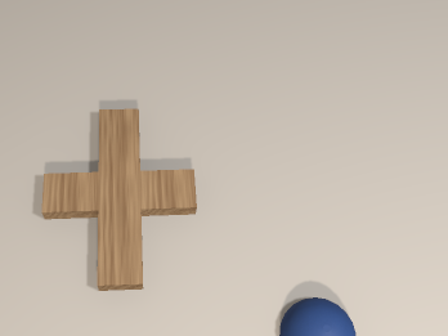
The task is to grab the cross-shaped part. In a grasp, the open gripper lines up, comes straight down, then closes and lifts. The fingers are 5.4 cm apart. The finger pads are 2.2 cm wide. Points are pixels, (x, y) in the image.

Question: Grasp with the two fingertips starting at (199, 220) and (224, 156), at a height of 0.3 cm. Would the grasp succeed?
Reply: No
